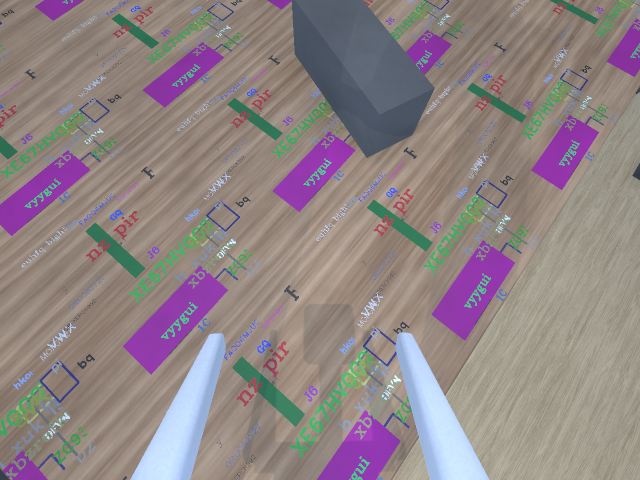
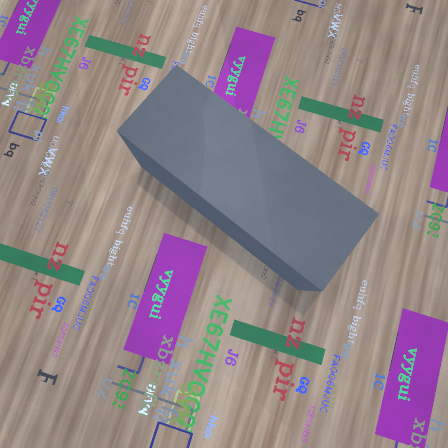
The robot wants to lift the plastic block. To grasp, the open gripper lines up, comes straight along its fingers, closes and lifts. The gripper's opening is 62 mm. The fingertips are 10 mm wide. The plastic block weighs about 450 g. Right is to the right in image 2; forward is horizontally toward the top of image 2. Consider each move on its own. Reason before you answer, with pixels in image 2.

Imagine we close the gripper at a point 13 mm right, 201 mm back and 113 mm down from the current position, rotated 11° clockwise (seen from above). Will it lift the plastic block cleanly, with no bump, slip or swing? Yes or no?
Open fingertips: (130, 127) and (224, 110)
Their height above the table: 40 mm
Way in: clear.
The fingers overlap it by 31 mm from their tips.
They meet a corner or a slope.
That's too steep for friction to hold.
Answer: No

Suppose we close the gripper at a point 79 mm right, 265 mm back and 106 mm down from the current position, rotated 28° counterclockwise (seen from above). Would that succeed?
Open fingertips: (251, 251) and (315, 173)
Their height above the table: 47 mm
Way in: clear.
The fingers overlap it by 31 mm from their tips.
Width at the pads: 53 mm
Once gripped, the pads press on it head-on.
Weight: about 450 g
Center of mass: (242, 186)
The pads can hold that.
Answer: Yes.
